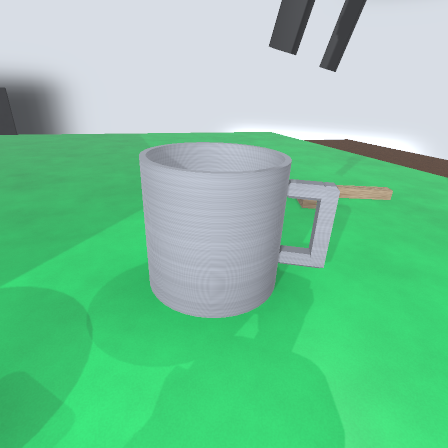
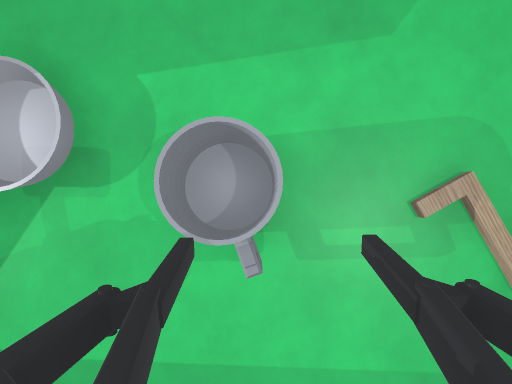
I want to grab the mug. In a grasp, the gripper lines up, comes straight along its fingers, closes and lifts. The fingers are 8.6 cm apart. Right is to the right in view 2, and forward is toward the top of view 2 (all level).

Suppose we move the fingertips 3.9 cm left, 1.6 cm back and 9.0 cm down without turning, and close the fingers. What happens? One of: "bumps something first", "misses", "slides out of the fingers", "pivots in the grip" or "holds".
holds

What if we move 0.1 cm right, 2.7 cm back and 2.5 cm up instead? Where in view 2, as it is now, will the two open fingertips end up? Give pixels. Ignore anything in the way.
[185, 316] and [383, 313]

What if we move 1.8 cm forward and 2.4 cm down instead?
[202, 210] and [348, 208]

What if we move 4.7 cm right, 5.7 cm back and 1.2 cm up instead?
[287, 372] and [470, 369]

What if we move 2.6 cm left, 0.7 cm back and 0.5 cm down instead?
[146, 258] and [309, 255]
